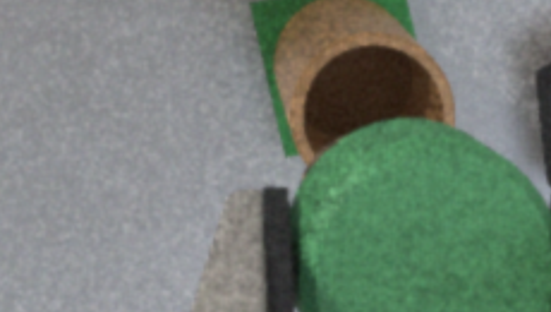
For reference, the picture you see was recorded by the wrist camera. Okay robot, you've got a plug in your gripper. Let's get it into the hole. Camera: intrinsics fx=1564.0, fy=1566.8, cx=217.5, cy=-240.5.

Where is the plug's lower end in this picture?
(361, 198)

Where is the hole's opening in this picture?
(373, 116)

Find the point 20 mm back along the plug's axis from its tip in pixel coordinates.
(420, 260)

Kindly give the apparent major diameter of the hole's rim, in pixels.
143 px

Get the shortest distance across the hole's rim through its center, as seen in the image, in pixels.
140 px

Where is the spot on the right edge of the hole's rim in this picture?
(443, 115)

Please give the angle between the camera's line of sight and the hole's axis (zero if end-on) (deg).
13 degrees

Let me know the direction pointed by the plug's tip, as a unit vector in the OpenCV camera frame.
[-0.13, 0.04, 0.99]

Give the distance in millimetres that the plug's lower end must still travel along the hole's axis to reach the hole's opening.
Hard to tell when looking along the axis: about 10 to 28 mm. A look from the side would help.

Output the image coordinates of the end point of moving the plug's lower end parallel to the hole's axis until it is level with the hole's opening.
(339, 148)

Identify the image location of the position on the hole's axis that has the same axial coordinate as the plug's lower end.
(400, 161)

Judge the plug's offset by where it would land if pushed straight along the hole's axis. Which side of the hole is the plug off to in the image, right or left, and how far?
Left, 3.5 mm

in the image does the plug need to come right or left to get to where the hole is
right

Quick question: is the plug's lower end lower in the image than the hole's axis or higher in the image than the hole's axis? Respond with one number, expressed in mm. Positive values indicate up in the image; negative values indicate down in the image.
-3.2

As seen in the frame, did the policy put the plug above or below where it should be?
Below

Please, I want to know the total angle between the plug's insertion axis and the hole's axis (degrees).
7 degrees
